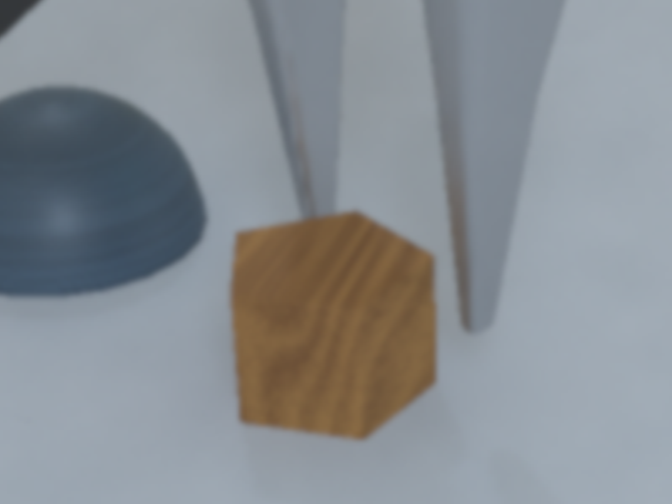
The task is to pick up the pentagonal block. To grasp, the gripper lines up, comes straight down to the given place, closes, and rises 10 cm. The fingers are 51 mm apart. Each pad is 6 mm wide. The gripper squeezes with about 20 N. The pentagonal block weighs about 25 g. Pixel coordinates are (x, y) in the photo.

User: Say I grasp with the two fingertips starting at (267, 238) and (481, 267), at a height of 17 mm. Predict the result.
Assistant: The fingers miss it, and close on air.
